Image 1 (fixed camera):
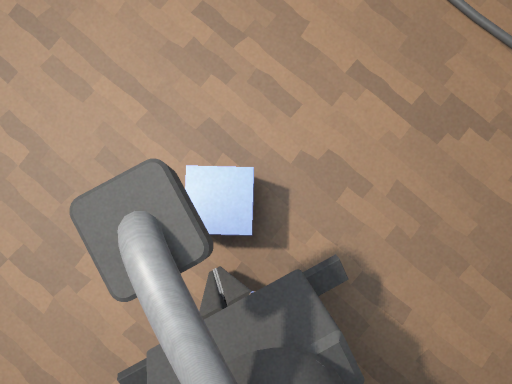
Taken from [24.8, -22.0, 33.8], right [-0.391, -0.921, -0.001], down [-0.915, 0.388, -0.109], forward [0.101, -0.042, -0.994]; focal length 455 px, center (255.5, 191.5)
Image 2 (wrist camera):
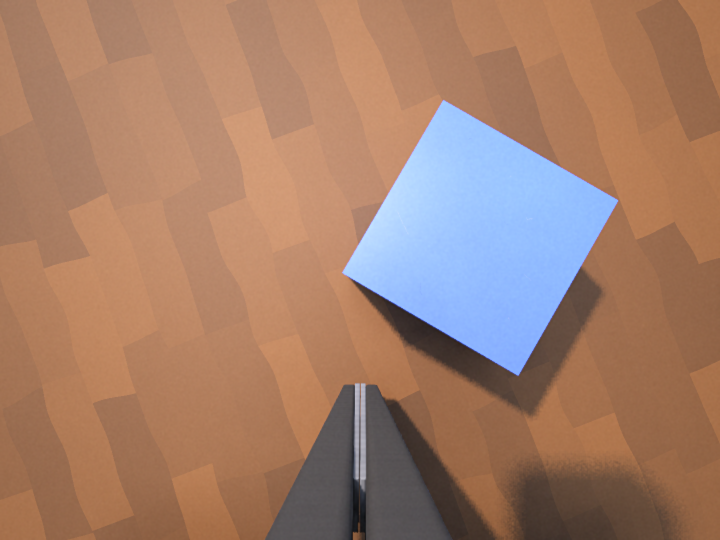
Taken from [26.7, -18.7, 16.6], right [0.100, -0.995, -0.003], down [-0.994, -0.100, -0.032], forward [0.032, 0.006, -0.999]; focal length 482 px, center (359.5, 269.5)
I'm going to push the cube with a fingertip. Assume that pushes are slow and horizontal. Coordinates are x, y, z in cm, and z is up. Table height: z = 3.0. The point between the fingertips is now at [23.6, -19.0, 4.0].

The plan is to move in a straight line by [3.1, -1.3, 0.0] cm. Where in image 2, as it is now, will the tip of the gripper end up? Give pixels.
[422, 293]

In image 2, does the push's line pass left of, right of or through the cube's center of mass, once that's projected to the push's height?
Through it

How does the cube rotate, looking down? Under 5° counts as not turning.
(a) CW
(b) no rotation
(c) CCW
b

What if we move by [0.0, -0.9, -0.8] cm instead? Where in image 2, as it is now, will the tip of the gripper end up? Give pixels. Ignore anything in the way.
[393, 404]

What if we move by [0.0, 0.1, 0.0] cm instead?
[355, 408]

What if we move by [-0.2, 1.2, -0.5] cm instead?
[313, 405]
